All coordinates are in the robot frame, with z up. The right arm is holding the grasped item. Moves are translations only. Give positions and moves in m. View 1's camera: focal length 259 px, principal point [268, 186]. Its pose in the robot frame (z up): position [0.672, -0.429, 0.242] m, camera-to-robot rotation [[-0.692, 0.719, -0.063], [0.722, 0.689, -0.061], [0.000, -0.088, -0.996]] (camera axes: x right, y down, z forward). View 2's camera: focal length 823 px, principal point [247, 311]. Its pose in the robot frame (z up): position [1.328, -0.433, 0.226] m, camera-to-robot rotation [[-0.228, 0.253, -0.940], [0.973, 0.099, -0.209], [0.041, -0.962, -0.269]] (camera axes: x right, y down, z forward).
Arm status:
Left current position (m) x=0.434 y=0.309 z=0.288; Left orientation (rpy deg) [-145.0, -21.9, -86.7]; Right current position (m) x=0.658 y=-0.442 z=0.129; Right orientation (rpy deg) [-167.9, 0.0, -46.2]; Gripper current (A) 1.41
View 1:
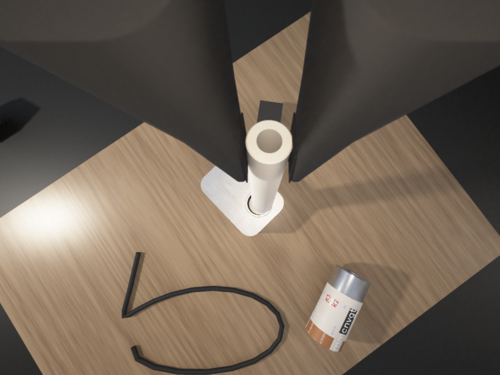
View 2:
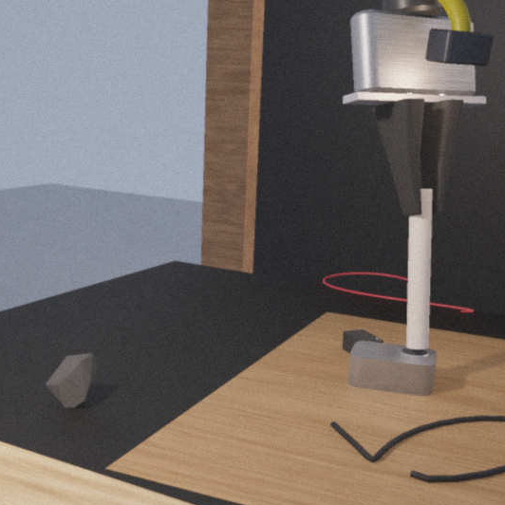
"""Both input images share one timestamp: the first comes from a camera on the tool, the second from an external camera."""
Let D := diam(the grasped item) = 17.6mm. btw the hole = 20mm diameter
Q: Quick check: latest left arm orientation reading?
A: [-145.0, -21.9, -86.7]
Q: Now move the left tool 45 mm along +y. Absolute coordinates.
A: x=0.434 y=0.354 z=0.288
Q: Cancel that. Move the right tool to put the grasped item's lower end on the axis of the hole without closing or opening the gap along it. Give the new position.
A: x=0.661 y=-0.444 z=0.129
